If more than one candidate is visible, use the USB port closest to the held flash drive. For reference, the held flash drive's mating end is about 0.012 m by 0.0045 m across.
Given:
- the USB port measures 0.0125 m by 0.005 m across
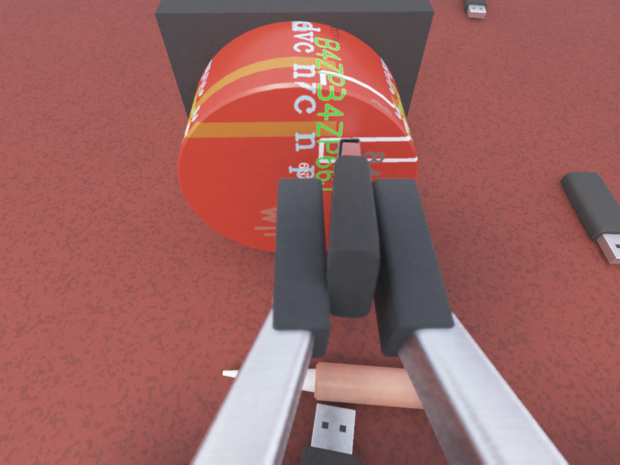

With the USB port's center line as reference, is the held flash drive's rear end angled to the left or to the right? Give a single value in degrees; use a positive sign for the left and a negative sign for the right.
3

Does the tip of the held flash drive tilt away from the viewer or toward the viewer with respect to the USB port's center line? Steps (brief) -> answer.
If it were straight, the held flash drive would be seen about 44° from end-on
It's seen about 25° from end-on
Its rear end leans 44 - 25 = 19° toward the viewer, so its tip points away from the viewer
So: Away

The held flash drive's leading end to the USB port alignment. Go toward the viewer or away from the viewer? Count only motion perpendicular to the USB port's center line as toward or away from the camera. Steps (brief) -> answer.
Tip at (349, 163), USB port at (347, 157)
Gap along the axis ≈ 3.5 mm
Pushed straight in, it lands at (347, 155)
Its miss has a component of 2.4 px toward the viewer
Scale that way ≈ 2.73 px/mm
Offset = 2.4 / 2.73 = 0.9 mm
So: Away

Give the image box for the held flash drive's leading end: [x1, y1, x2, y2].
[338, 141, 360, 184]

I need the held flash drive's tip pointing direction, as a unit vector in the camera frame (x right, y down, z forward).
[0.08, -0.59, 0.81]

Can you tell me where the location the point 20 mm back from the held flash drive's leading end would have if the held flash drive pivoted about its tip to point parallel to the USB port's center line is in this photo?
(356, 222)
